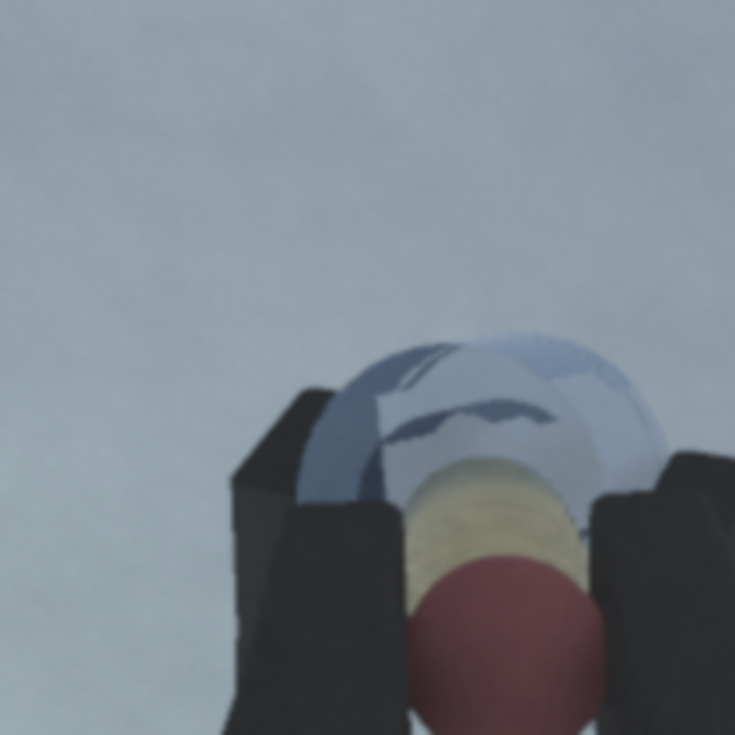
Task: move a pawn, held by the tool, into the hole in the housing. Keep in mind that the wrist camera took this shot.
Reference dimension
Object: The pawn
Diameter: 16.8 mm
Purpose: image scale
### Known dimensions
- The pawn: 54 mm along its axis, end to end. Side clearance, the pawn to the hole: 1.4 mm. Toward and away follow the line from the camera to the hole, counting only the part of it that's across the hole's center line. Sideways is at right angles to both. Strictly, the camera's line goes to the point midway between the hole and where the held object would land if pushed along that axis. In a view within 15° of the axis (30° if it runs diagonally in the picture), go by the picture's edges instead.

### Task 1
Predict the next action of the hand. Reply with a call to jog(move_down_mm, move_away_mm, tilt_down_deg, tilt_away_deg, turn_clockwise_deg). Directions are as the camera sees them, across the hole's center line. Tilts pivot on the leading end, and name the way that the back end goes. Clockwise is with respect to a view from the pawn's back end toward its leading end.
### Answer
jog(-4.0, 5.2, -10, 20, 0)
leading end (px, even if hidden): (485, 544)
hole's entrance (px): (449, 512)
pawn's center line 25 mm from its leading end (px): (495, 599)
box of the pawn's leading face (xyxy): [400, 460, 570, 628]
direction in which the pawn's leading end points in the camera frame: [-0.06, -0.10, 0.99]
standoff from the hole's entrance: 7.1 mm
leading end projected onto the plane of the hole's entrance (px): (511, 534)
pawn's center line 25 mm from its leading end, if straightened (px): (380, 588)
